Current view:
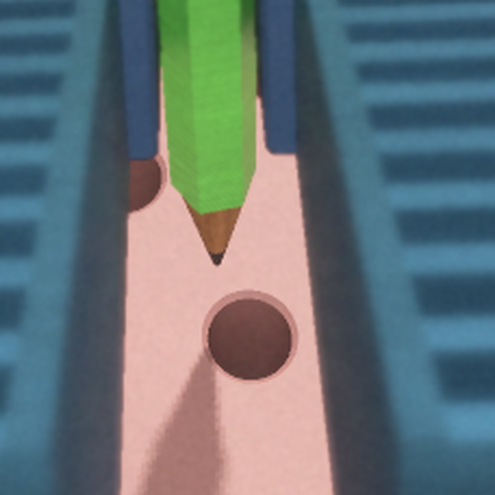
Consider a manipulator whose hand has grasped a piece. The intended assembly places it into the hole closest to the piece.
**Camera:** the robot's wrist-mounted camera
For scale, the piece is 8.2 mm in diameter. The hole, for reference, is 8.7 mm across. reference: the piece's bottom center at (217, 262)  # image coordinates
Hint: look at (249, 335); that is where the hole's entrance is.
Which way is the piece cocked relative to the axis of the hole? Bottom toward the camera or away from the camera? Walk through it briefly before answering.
If it were straight, the piece would be seen about 29° from end-on
It's seen about 27° from end-on
Its tail end leans 29 - 27 = 2° toward the camera, so its bottom points away from the camera
Answer: Away
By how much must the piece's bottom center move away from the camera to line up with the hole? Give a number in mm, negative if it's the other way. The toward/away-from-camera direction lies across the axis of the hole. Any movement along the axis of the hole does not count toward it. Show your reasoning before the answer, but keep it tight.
Bottom at (217, 262), hole at (249, 335)
Gap along the axis ≈ 7.7 mm
Pushed straight in, it lands at (217, 299)
Its miss has a component of 35.4 px away from the camera
Scale that way ≈ 9.24 px/mm
Offset = 35.4 / 9.24 = 3.8 mm
Answer: -3.8
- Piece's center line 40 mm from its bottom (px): (207, 34)
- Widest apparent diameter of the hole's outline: 85 px
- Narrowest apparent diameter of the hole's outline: 81 px
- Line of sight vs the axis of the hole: 26°
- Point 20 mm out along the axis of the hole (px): (251, 234)
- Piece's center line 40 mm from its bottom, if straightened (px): (214, 21)
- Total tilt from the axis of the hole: 2°
